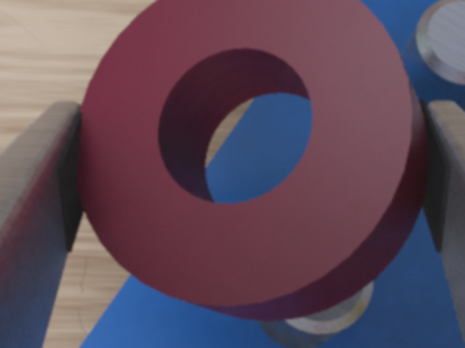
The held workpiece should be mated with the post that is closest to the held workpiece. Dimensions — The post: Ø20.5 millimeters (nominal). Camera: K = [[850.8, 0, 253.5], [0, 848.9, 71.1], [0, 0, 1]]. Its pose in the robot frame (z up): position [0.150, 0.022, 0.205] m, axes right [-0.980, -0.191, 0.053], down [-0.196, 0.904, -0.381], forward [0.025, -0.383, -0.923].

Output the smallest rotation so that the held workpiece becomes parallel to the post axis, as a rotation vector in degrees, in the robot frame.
[4, -21, 0]

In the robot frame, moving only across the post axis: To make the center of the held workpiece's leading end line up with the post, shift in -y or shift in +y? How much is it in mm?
+y, 15.3 mm

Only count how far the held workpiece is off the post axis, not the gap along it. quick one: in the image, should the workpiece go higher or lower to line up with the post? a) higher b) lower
b

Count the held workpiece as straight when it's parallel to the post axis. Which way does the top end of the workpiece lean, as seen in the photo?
Left

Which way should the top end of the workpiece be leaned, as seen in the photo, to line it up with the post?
Right

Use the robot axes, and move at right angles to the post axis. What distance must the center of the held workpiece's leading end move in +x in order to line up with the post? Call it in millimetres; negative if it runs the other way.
-13.1
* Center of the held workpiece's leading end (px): (272, 160)
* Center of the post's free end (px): (320, 275)
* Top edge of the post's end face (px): (319, 231)
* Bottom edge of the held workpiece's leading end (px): (273, 321)
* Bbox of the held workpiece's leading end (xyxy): [130, 19, 429, 320]
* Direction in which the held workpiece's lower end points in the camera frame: [0.31, 0.36, 0.88]
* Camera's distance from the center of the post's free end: 16.3 cm

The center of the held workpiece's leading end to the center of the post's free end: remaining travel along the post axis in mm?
Hard to tell from nearly end-on: probably 1 to 18 mm. A side view would help.
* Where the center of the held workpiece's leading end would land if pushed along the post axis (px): (266, 183)
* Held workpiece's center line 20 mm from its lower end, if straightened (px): (281, 123)
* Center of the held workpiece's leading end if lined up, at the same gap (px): (332, 260)
